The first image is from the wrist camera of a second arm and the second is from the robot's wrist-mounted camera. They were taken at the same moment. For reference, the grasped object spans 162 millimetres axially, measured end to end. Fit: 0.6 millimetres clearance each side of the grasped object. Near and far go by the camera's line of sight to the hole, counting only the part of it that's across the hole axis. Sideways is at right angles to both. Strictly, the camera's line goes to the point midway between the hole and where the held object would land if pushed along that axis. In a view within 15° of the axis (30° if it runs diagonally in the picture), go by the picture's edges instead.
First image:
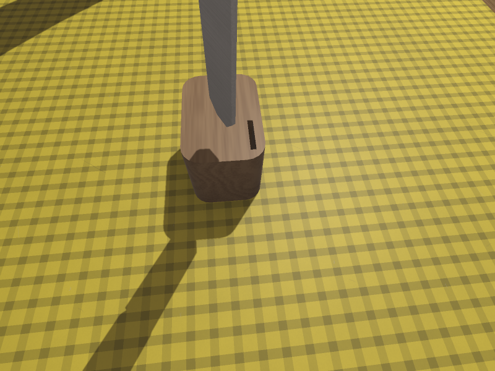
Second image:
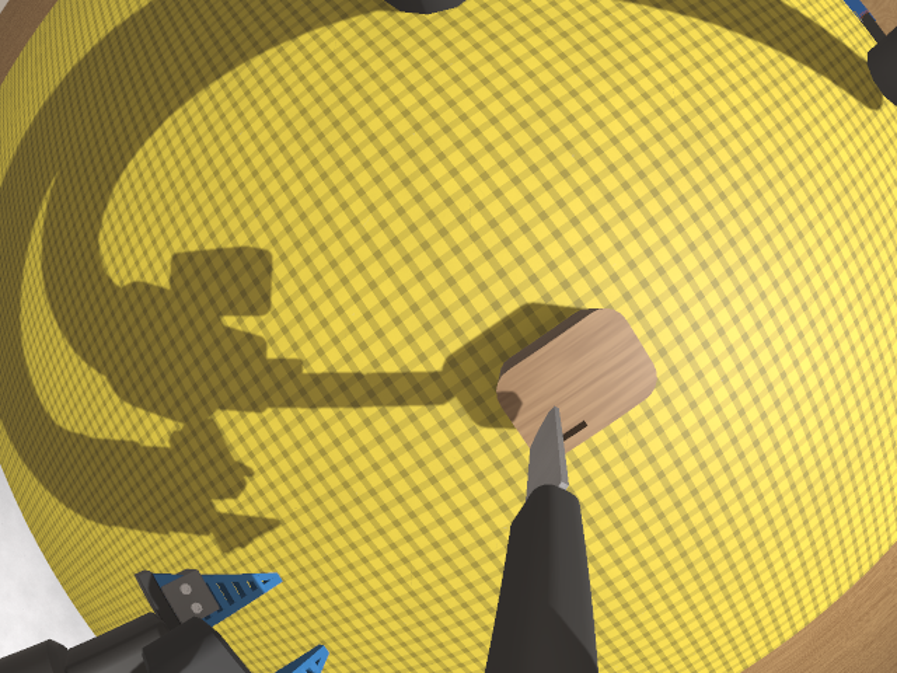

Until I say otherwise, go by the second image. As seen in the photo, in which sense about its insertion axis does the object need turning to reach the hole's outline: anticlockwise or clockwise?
clockwise
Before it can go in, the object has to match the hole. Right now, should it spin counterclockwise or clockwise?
clockwise
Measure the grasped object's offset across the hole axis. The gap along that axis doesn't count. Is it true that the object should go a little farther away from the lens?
Yes
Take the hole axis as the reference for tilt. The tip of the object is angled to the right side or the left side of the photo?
It is angled to the right side.
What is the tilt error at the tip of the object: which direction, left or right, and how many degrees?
Right, 5°
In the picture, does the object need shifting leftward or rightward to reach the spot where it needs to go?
It needs shifting rightward.
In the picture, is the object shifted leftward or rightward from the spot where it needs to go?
It's shifted leftward.
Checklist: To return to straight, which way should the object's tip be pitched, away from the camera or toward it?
The tip should be pitched 3° away from the camera.
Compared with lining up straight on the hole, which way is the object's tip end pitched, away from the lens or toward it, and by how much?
Toward the lens, 3°
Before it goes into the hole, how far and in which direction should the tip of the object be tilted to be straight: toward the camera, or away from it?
3° away from the camera
